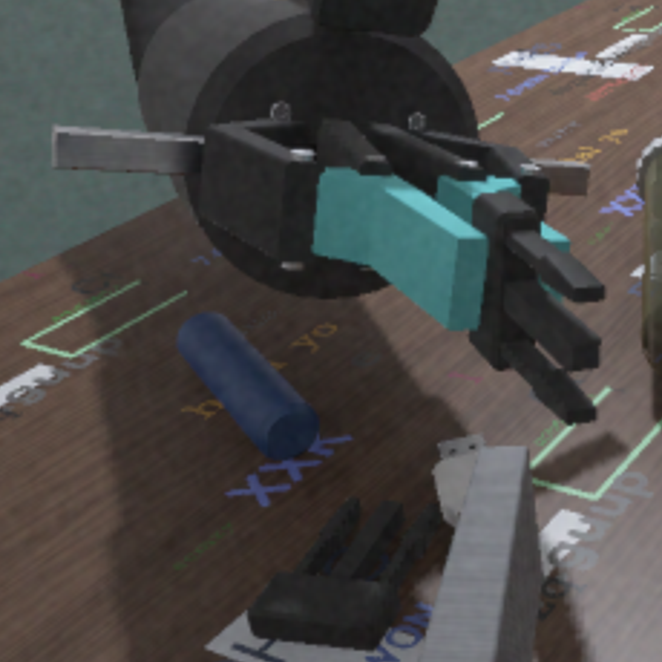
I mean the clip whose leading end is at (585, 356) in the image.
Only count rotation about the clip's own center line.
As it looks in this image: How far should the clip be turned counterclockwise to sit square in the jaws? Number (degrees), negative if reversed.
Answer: -6
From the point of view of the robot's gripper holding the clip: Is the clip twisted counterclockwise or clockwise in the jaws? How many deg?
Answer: clockwise, 6°
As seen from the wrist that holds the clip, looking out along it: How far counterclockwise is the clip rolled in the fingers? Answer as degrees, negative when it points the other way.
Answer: -6
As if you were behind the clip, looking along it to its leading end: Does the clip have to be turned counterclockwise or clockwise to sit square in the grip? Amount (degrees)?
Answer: counterclockwise, 6°
